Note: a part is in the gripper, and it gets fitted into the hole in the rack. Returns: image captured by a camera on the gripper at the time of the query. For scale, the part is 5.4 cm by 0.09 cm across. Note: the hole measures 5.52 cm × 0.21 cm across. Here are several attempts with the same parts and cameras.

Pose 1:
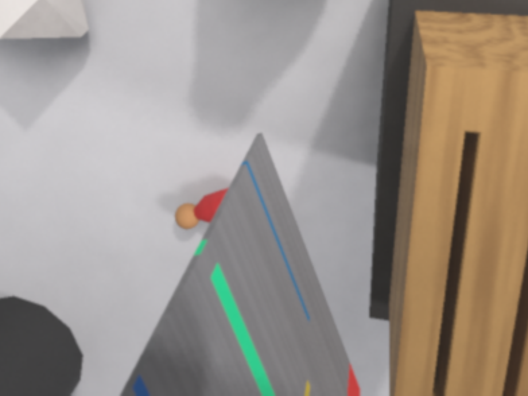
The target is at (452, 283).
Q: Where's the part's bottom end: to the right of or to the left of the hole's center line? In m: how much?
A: 0.0236 m left

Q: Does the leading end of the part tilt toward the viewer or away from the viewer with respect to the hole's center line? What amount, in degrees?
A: 1.1° toward

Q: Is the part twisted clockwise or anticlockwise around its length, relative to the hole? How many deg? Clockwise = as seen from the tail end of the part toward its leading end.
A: 20.3° anticlockwise
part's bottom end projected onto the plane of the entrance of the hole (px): (313, 265)

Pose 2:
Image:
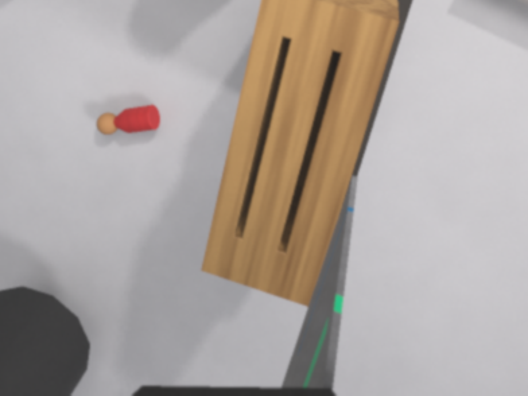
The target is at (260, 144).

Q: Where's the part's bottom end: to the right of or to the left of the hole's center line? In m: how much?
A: 0.0206 m right

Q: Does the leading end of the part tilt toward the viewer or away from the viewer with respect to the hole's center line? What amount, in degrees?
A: 0.0°

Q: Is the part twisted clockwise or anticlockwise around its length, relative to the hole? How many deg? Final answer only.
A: 1.1° clockwise

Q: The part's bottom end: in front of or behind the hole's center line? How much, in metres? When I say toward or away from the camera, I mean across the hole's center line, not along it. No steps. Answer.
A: 0.0069 m behind
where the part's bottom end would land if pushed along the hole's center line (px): (332, 197)

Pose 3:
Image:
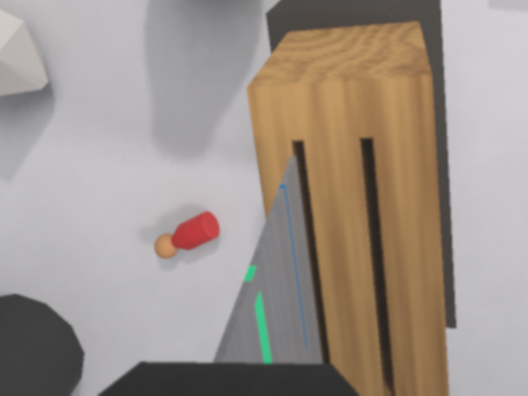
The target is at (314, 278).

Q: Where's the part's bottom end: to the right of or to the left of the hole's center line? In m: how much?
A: 0.0000 m

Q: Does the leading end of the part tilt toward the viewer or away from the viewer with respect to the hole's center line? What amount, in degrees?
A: 0.2° toward

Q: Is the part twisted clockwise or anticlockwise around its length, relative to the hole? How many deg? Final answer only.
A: 0.0°

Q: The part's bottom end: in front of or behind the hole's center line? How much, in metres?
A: 0.0000 m
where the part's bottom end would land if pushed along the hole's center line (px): (314, 278)

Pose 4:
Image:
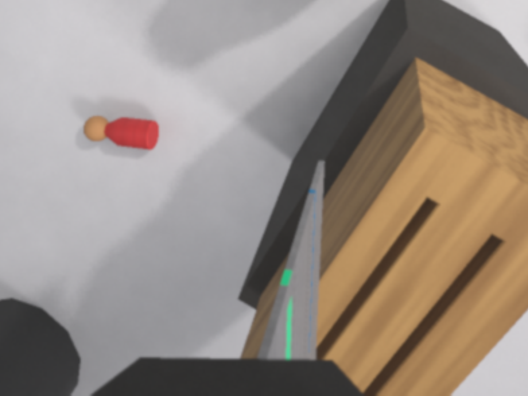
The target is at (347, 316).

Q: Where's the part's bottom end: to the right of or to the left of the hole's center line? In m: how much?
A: 0.0059 m left

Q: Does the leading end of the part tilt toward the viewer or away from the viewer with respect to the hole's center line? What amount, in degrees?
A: 0.2° away

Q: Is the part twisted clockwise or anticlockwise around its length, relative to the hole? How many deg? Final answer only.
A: 26.6° anticlockwise

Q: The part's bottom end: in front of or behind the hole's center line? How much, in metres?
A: 0.0024 m in front
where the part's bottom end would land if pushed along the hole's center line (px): (316, 297)

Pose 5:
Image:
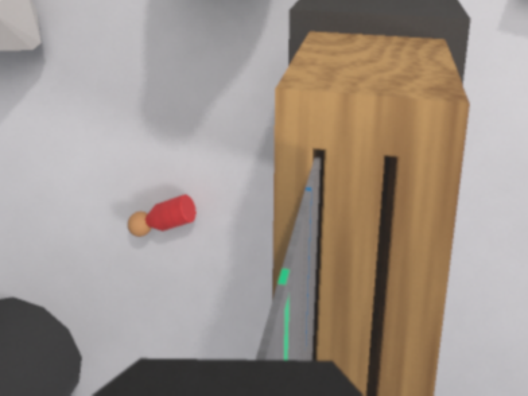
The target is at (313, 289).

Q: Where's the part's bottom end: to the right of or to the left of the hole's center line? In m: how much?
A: 0.0000 m

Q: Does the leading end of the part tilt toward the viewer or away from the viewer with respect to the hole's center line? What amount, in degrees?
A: 0.0°

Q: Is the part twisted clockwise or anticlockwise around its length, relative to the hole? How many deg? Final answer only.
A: 0.0°

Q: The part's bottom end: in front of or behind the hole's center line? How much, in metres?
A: 0.0000 m
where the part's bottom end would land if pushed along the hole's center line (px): (313, 289)

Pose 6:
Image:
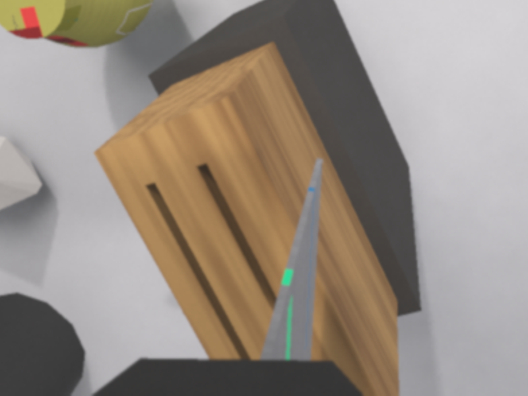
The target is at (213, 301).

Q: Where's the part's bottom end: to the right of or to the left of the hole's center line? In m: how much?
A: 0.0173 m right

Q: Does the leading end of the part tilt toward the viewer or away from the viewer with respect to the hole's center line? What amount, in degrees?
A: 0.3° toward

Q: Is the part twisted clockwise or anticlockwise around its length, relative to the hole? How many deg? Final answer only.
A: 27.4° clockwise

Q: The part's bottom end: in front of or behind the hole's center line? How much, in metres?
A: 0.0150 m in front
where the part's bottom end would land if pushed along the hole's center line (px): (316, 272)
